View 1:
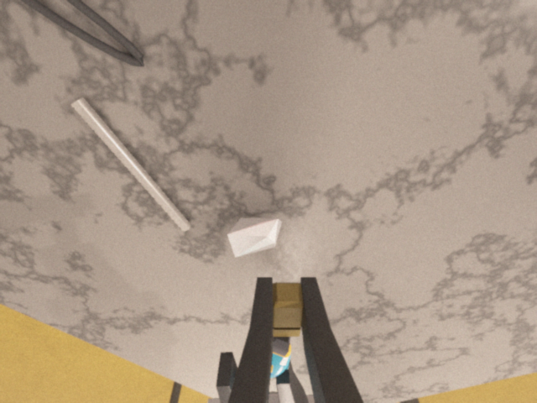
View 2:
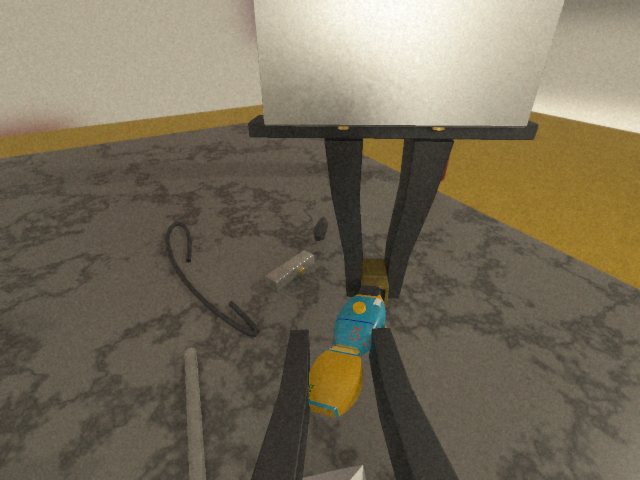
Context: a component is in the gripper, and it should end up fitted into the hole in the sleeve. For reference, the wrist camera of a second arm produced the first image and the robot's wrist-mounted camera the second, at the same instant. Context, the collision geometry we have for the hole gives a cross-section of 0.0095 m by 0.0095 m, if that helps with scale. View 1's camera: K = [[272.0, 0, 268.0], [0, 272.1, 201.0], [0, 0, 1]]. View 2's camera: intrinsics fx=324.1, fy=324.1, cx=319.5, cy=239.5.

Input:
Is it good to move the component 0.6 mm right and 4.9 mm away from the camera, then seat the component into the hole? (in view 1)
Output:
No. Tilt the component's rear end 18.8° right and 2.3° away from the camera, pivoting on its tip. Turn it 11.5° clockwise, as seen from its rear end. Then make that move, and push it straight in.
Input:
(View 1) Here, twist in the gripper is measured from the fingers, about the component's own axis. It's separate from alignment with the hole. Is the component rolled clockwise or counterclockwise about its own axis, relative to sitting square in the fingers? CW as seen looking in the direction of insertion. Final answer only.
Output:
counterclockwise
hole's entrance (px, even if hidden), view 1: (285, 324)
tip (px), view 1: (283, 335)
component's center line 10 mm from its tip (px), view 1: (276, 346)
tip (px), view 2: (373, 290)
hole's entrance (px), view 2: (374, 296)
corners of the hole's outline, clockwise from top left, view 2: (365, 288), (385, 289), (383, 304), (364, 303)
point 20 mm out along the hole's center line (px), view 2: (378, 329)
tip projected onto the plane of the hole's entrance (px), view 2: (373, 288)
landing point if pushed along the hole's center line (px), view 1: (283, 334)
